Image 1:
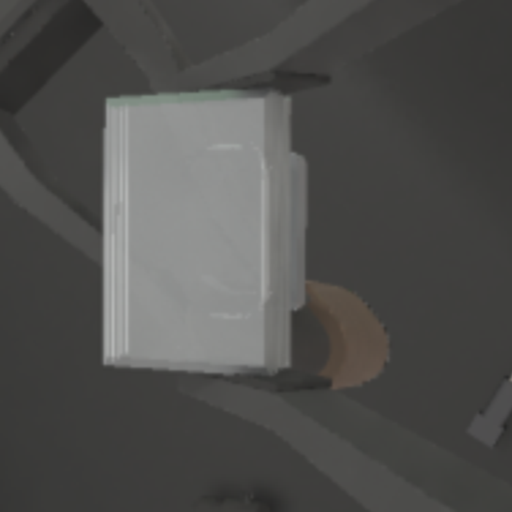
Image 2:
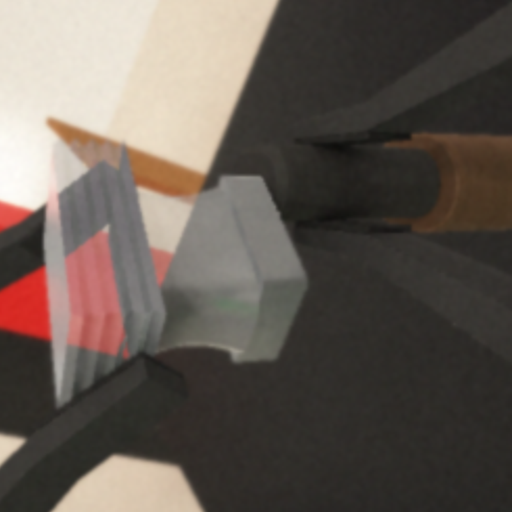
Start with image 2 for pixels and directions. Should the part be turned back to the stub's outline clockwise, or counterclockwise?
counterclockwise
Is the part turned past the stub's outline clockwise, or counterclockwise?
clockwise
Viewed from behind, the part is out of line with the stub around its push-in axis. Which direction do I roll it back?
Counterclockwise
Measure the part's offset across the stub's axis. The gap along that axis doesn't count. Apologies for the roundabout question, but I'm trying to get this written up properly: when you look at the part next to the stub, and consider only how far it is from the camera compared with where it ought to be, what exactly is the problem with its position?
It's too close to the camera
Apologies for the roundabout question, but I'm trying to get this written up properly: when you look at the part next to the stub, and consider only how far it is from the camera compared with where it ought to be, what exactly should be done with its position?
Move it farther from the camera
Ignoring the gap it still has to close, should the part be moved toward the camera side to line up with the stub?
No
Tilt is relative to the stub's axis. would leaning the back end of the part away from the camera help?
no
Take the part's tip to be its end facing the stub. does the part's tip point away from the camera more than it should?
no
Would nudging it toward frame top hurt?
No
